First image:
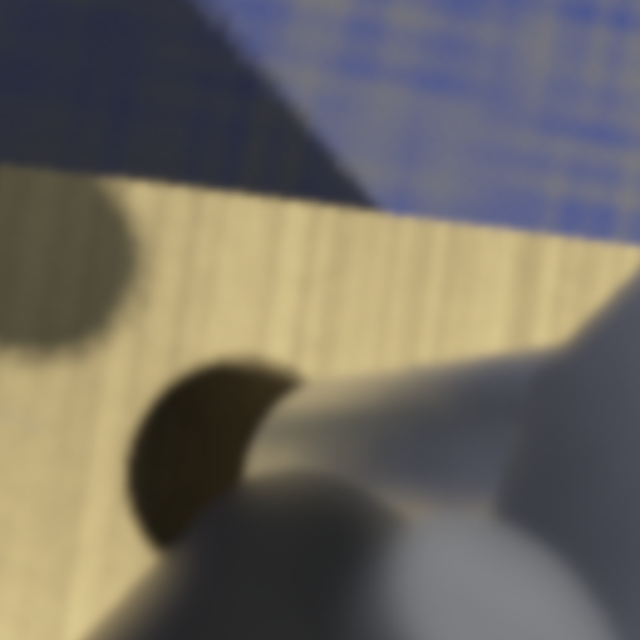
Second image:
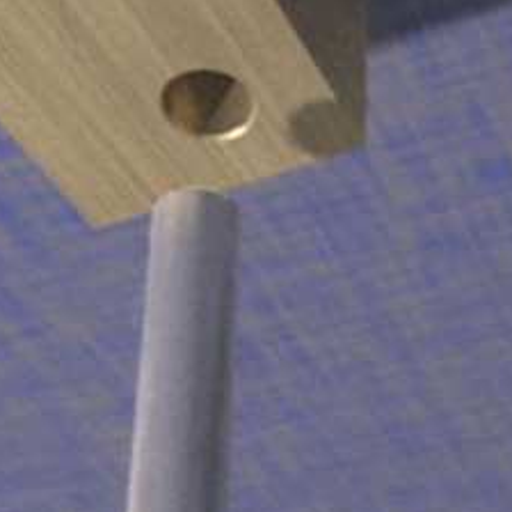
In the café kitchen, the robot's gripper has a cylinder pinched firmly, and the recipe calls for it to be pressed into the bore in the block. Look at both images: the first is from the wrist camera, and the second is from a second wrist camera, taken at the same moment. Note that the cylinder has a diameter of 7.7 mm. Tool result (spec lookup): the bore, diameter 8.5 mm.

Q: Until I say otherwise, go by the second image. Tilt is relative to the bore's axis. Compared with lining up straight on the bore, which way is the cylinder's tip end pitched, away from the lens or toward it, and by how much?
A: Toward the lens, 4°
